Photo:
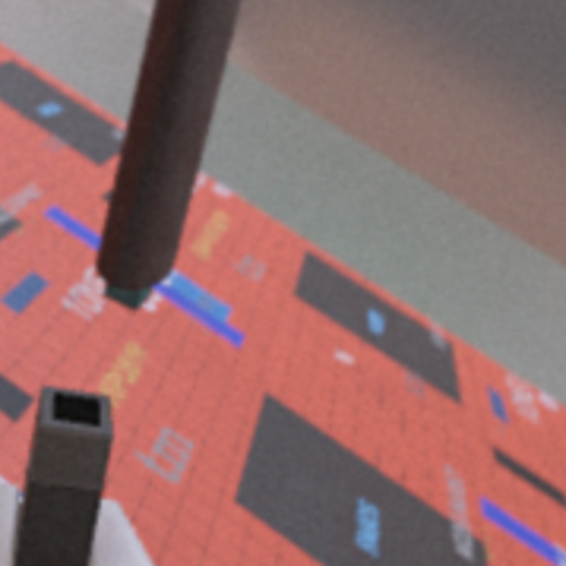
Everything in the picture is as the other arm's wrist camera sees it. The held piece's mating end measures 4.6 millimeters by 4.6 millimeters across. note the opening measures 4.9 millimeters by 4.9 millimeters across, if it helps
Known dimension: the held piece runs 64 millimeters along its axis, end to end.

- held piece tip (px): (127, 297)
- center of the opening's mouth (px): (76, 409)
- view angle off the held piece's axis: 57°
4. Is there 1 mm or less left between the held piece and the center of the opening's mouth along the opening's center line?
yes
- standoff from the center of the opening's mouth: 0.4 mm
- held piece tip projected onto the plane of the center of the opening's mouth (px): (126, 300)
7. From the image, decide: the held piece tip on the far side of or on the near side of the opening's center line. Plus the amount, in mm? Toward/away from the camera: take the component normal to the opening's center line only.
far side, 24.7 mm
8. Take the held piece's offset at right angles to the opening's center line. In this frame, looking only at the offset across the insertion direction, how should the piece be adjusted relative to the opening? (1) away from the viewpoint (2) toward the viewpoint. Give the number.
2
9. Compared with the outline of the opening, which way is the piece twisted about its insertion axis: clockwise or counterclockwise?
It's twisted clockwise.
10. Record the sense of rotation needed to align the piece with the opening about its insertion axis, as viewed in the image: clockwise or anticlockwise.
anticlockwise
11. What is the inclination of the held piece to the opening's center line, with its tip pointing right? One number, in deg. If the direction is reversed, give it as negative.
-2
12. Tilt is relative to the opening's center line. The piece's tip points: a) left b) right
a
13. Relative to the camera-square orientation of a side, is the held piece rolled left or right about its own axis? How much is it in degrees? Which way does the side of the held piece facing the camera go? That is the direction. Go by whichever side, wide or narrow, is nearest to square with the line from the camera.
Unclear from this view: somewhere between 23° left and 5° right. A closer look or another angle would help.
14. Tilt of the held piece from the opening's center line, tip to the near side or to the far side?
far side
